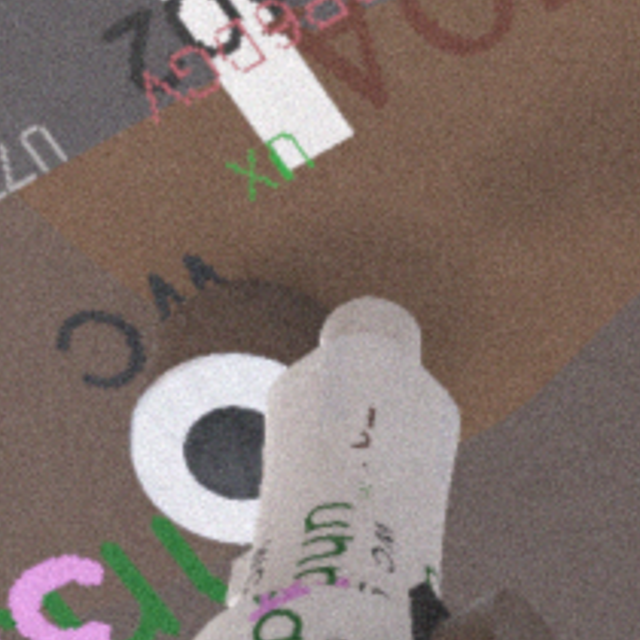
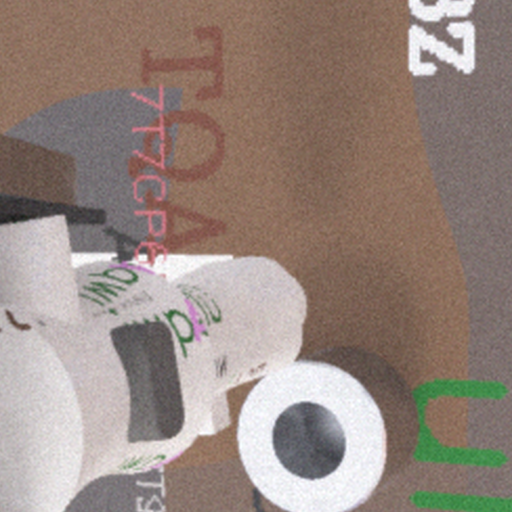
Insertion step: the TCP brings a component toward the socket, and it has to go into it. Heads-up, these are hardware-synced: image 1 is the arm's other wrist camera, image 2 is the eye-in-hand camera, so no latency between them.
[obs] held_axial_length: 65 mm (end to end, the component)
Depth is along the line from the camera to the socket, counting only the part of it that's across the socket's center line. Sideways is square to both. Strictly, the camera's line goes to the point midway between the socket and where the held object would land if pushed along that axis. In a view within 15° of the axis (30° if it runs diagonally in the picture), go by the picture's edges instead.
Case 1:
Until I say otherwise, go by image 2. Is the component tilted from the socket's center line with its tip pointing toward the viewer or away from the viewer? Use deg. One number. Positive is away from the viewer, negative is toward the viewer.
2

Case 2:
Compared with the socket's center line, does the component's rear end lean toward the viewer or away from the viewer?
Toward

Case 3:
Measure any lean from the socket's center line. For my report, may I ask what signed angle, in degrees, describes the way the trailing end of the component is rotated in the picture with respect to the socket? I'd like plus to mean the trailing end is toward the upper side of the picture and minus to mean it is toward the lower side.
-3°

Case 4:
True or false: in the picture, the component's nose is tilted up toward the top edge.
True

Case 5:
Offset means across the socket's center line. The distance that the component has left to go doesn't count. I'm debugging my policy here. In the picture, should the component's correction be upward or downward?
Downward

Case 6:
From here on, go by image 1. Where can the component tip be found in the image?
[372, 338]

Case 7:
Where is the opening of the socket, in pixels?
[237, 453]

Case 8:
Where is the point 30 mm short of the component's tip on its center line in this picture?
[342, 591]

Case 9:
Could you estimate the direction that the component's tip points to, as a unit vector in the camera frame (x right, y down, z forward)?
[0.09, -0.40, 0.91]

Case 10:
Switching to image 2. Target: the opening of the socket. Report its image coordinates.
[308, 440]

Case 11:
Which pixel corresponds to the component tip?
[274, 304]

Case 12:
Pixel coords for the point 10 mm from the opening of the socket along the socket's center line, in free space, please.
[274, 458]

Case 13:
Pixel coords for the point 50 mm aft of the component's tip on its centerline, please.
[65, 387]

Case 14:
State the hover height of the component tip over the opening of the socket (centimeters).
0.0 cm

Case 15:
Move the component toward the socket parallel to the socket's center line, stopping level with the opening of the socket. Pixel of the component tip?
[275, 304]

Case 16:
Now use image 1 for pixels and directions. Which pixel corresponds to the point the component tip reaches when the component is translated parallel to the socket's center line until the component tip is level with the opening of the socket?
[372, 335]

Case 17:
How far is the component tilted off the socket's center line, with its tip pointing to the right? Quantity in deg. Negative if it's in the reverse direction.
-1
